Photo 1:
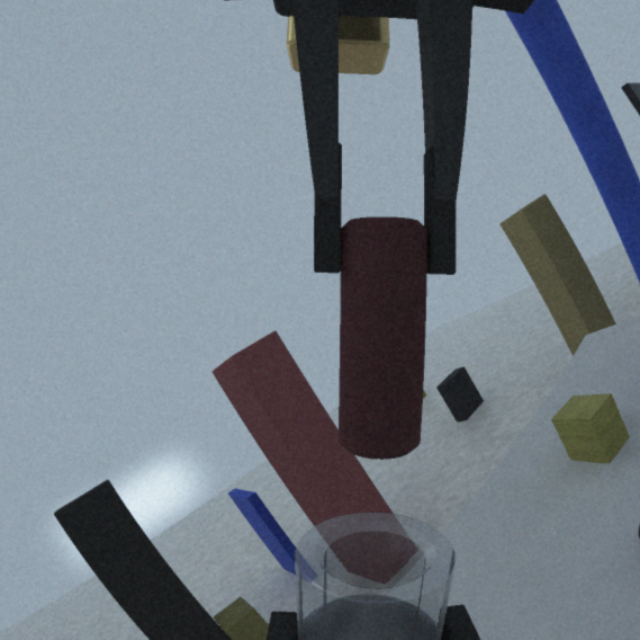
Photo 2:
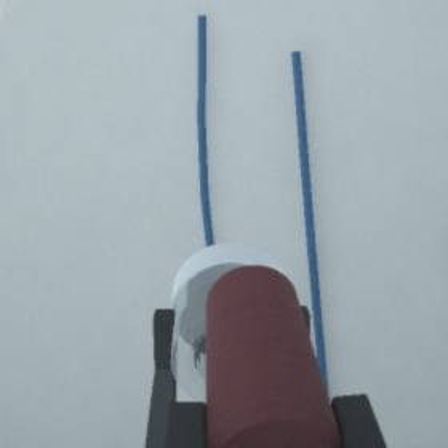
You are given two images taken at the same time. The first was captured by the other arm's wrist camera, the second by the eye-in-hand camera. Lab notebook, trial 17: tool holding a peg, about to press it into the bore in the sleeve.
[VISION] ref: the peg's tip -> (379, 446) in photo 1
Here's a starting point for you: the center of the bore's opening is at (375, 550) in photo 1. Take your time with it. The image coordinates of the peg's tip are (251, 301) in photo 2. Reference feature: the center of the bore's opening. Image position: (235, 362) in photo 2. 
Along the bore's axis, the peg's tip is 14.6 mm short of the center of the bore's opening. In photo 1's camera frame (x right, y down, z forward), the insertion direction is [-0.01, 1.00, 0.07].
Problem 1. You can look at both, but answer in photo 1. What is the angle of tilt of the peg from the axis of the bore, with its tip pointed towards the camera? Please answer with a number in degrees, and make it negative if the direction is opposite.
1
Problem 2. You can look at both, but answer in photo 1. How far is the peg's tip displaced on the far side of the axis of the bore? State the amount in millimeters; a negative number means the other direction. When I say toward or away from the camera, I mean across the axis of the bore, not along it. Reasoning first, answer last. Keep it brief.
Photo 1: tip at (379, 446), bore at (375, 550)
Photo 2: tip at (251, 301), bore at (235, 362)
Let g be the gap along the axis, d the offset away from photo 1's camera, and s the offset to the right in photo 1
s ≈ -0.6 mm
In photo 1 it looks 28.7 mm out along the axis: 0.81 g + 0.58 d = 28.7
In photo 2 it looks -15.3 mm out along the axis: 0.56 g - 0.81 d + 0.16 s = -15.3
Solving: g = 14.7 mm, d = 28.9 mm
So: 28.9
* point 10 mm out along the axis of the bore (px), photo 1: (377, 514)
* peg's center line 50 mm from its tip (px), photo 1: (383, 261)
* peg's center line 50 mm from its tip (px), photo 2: (269, 423)
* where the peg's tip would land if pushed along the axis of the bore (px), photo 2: (247, 276)
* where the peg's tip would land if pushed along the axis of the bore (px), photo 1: (376, 492)
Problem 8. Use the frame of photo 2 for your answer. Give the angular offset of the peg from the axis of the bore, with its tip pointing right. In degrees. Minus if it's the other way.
0
